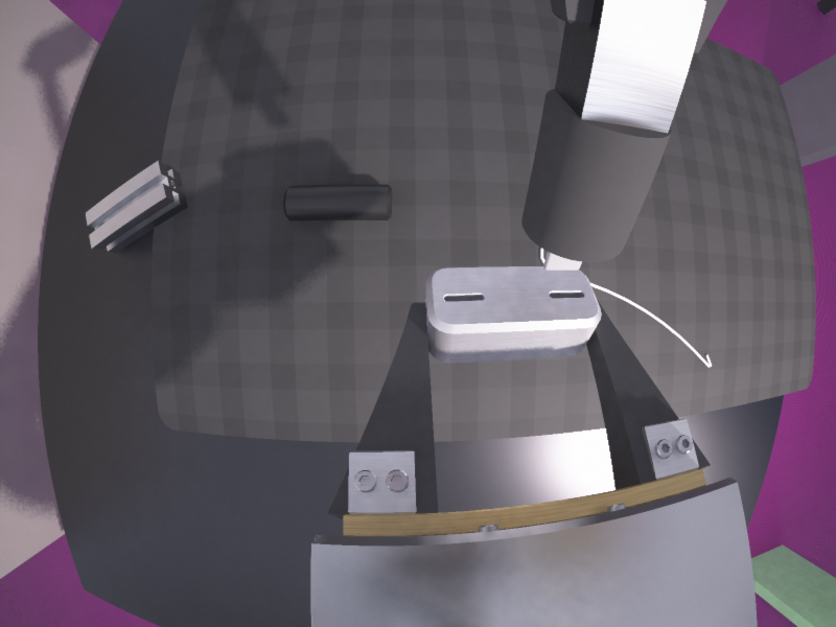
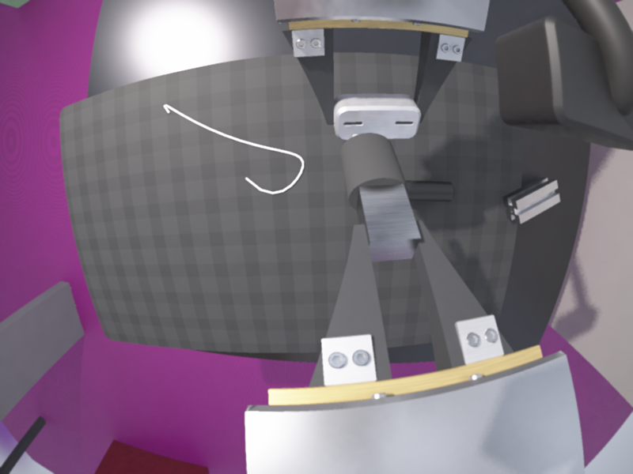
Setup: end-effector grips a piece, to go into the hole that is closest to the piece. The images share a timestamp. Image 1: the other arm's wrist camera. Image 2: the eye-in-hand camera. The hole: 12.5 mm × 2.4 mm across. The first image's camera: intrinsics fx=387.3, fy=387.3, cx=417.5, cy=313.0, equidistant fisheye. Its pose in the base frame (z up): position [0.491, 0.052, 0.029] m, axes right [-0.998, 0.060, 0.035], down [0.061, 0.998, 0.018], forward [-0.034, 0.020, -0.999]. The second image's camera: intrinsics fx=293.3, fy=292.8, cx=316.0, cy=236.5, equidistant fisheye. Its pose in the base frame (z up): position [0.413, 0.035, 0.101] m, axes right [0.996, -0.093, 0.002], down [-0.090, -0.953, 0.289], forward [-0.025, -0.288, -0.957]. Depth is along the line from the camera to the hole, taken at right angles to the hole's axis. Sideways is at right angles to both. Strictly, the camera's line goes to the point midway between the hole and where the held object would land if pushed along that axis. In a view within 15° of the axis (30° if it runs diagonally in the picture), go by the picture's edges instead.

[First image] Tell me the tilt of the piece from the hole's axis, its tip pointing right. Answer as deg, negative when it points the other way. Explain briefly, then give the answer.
Tip at [561, 267]
50 mm back along its center line: [608, 117]
If it were straight, that would be at [608, 117]
The difference has a component of 0.0 px left
At about 4.33 px/mm, that's 0.0 / 4.33 = 0.0 mm
Its rear end leans asin(0.0 / 50) = 0° that way
Answer: 0

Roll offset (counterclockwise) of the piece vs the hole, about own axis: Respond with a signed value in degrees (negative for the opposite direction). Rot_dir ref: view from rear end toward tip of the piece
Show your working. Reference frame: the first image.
Across its tip, its midline runs from [544, 267] to [577, 267]
Matched to the hole, that would run from [544, 267] to [577, 267]
So it's rolled about 0°
Answer: 0

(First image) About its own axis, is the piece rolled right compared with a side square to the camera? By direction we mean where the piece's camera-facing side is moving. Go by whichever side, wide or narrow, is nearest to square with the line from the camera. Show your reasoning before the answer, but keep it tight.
Across its tip, its midline runs from [544, 267] to [577, 267]
Square to the camera, that would run from [544, 261] to [578, 274]
So it's rolled about 30° right
Answer: yes
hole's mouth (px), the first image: [567, 294]
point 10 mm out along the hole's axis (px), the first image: [576, 273]
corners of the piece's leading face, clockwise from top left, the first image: [543, 265], [576, 265], [578, 270], [545, 270]
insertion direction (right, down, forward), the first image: [0.01, 0.61, 0.79]
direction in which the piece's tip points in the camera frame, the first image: [0.01, 0.61, 0.79]
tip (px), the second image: [362, 135]
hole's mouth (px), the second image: [353, 123]
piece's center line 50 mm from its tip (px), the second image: [378, 193]
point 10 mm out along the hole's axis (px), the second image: [355, 132]
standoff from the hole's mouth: 9.5 mm
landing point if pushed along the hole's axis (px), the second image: [359, 127]
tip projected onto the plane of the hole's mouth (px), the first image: [553, 288]
